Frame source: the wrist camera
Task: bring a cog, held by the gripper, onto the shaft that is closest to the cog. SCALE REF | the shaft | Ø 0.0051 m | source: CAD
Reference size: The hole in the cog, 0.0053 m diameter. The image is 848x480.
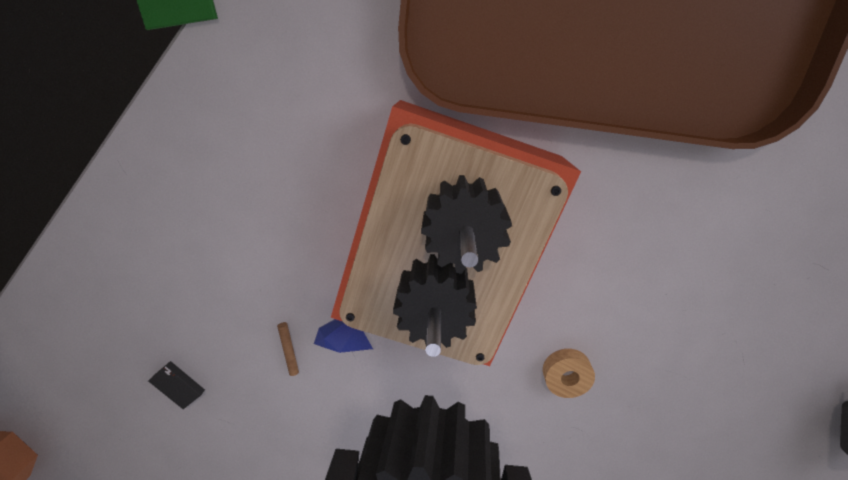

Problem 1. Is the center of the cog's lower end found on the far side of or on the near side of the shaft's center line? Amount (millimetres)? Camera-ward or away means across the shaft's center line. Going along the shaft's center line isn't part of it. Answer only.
near side, 2.0 mm
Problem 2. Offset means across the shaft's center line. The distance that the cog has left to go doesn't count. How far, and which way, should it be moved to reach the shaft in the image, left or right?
0.8 mm left
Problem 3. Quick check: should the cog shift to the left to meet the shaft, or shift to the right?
It should shift to the left.
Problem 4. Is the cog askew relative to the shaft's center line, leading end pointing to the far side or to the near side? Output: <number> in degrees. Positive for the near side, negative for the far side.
0
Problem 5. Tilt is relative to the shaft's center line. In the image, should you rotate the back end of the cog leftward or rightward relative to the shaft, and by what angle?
Rightward, 4°
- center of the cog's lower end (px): [431, 449]
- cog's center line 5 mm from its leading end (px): [429, 466]
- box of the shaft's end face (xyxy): [425, 343, 440, 356]
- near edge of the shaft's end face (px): [433, 343]
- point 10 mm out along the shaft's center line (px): [432, 368]
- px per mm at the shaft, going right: 3.0
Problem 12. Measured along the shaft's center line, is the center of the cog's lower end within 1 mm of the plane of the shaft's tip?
no
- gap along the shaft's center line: 43.9 mm
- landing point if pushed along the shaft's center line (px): [435, 345]
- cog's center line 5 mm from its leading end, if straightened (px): [431, 466]
